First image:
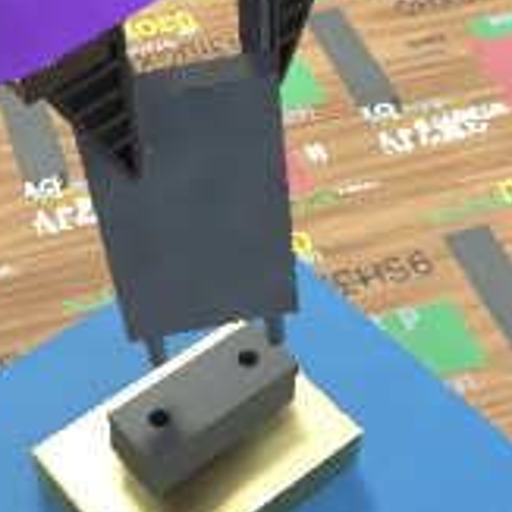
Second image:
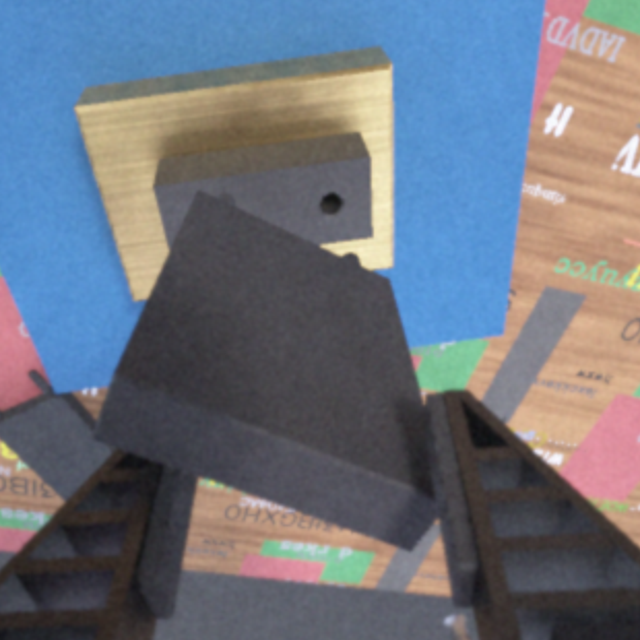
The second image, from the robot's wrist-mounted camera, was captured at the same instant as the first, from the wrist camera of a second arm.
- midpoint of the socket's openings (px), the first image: (204, 387)
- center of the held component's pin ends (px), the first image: (217, 351)
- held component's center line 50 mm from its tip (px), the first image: (192, 203)
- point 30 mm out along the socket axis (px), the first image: (205, 313)
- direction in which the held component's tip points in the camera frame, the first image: [0.15, 0.68, 0.72]
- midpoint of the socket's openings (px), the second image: (267, 213)
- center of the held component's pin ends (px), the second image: (289, 232)
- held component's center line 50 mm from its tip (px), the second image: (283, 340)
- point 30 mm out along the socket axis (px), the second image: (273, 277)
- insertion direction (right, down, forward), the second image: [-0.07, -0.68, 0.73]
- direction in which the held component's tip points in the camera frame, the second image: [0.01, -0.59, 0.81]
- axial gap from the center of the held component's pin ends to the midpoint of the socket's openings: 11.7 mm
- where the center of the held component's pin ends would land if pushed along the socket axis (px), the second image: (285, 210)
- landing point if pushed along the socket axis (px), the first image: (217, 378)
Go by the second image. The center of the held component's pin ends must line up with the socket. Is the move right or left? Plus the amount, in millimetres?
left, 4.2 mm
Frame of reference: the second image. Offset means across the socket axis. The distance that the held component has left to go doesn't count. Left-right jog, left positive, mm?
4.2 mm
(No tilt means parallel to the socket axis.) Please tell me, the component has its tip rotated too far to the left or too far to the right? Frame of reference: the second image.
Too far to the right.
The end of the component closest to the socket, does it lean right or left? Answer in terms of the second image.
It leans right.
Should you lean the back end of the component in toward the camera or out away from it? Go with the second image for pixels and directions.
away
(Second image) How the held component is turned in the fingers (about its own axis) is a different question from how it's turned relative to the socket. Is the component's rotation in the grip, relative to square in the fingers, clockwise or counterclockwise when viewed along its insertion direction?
Clockwise
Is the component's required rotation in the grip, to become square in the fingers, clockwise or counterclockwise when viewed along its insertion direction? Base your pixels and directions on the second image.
Counterclockwise
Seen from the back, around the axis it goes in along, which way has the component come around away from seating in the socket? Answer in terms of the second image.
Clockwise
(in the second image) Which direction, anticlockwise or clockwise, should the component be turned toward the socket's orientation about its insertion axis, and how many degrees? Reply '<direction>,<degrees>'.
anticlockwise,31.2
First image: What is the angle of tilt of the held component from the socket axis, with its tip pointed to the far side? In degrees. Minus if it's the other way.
-2.8
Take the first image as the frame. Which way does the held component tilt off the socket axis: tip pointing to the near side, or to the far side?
near side
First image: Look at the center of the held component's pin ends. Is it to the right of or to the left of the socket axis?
right
